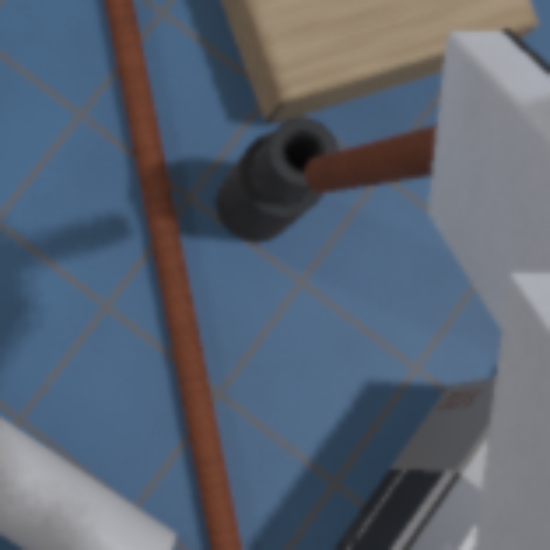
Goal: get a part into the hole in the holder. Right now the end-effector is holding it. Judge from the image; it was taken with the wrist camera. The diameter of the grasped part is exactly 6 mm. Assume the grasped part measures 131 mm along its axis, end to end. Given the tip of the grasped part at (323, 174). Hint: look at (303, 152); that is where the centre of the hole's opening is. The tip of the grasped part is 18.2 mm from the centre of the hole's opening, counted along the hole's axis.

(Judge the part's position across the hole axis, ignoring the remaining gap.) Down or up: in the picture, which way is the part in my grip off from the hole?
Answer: down
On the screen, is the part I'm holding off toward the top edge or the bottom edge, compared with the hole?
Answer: bottom
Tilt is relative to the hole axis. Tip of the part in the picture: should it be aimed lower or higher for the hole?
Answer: lower
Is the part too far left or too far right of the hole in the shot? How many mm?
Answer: Left, 0.9 mm
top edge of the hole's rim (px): (303, 133)
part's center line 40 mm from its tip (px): (406, 156)
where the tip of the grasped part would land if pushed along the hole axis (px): (300, 195)
